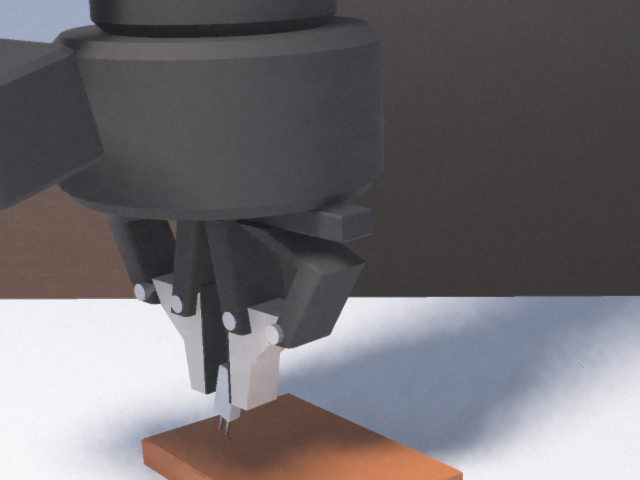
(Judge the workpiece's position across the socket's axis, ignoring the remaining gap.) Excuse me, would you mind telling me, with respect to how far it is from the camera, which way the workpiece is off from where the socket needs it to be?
Too near the camera
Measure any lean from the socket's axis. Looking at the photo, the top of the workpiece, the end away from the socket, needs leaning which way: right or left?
left
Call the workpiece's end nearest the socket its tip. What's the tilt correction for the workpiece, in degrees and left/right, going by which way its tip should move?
10° right
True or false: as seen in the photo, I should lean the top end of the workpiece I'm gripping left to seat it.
True
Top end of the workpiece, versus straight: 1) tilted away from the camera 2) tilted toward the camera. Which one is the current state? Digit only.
2
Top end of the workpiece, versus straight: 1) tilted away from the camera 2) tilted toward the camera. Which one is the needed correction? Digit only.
1
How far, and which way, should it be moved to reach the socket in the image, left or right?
0.8 mm right
